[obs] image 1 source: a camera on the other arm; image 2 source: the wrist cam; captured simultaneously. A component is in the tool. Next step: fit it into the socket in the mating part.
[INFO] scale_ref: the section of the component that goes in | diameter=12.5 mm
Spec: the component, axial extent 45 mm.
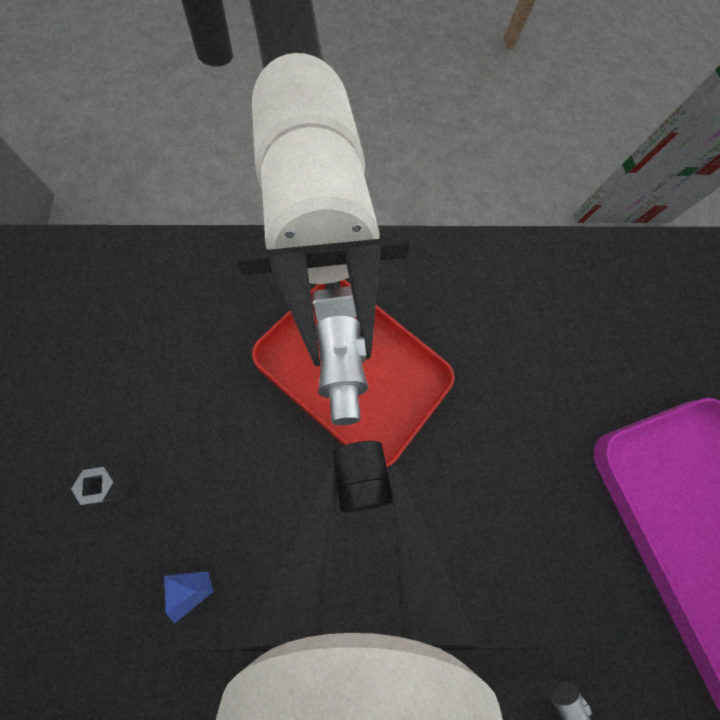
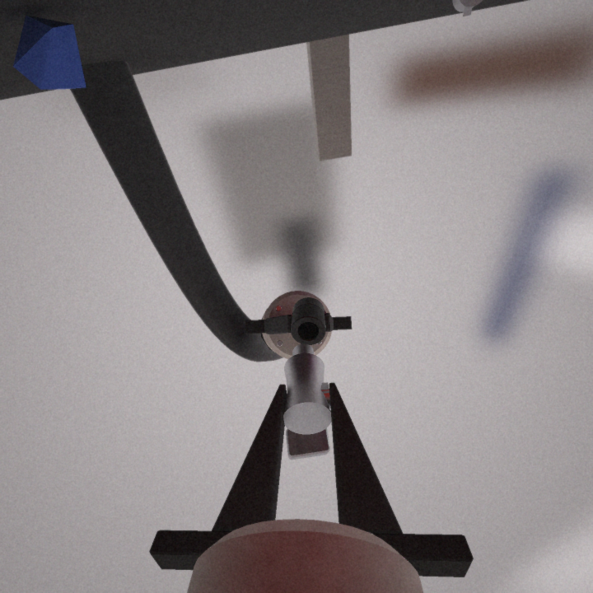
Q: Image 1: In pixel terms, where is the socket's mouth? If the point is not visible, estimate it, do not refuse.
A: (357, 447)
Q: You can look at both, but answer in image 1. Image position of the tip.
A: (346, 421)
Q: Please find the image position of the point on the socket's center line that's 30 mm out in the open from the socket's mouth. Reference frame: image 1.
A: (346, 383)
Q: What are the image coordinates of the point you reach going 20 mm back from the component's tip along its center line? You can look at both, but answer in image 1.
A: (342, 377)
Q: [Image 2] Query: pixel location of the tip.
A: (303, 351)
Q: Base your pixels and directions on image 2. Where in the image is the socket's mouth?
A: (308, 331)
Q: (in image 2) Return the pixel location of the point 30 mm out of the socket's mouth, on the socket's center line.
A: (307, 366)
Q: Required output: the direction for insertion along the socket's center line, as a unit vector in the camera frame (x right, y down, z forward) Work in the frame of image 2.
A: [0.05, -0.48, 0.88]
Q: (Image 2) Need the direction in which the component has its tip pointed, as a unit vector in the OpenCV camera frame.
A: [-0.02, -0.50, 0.87]
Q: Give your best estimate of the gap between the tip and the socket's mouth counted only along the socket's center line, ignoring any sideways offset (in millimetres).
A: 10.0 mm
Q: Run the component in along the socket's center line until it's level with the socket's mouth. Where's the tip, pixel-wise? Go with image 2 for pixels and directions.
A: (303, 341)
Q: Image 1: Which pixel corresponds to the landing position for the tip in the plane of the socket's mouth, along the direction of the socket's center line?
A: (349, 445)
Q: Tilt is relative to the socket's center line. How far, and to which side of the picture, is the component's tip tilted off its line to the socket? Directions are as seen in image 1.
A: 3.9° to the left
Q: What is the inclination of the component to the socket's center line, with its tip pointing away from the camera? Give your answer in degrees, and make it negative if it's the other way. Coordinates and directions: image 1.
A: 1.3
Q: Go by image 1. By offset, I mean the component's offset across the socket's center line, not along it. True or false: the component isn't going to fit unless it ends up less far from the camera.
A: False
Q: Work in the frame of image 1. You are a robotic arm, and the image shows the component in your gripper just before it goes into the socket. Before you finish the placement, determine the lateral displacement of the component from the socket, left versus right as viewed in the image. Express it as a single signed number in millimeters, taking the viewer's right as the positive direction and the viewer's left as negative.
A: -2.9 mm
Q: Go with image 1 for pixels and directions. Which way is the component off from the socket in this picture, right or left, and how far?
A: Left, 2.9 mm
